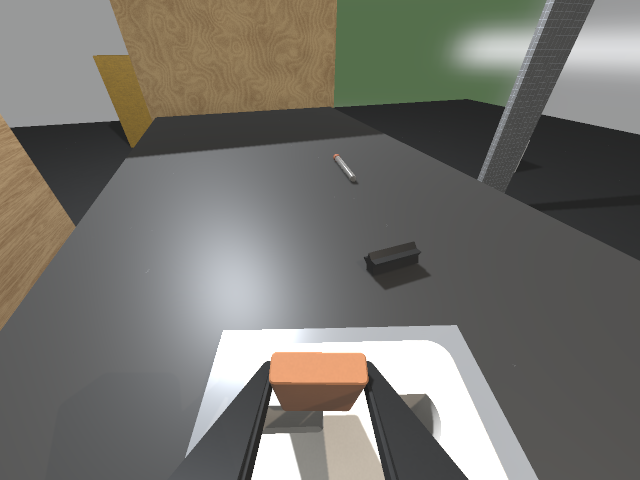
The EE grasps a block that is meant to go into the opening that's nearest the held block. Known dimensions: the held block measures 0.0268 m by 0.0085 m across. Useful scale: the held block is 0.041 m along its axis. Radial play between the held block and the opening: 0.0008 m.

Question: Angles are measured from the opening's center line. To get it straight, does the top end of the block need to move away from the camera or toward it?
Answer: Away
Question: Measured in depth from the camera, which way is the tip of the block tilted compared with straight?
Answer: Away from the camera
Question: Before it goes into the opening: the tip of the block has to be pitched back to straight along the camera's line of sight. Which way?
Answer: Toward the lens
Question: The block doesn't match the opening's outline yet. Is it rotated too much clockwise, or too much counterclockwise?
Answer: It's rotated too much clockwise.
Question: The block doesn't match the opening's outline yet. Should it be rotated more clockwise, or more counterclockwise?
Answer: It should be rotated more counterclockwise.
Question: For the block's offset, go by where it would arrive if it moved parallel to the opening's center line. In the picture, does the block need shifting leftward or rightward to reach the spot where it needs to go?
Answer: It needs shifting leftward.
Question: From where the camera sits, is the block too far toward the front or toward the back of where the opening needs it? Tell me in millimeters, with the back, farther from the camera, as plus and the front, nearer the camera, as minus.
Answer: +2.9 mm
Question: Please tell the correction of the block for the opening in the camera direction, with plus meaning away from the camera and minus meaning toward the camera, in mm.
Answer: -2.9 mm
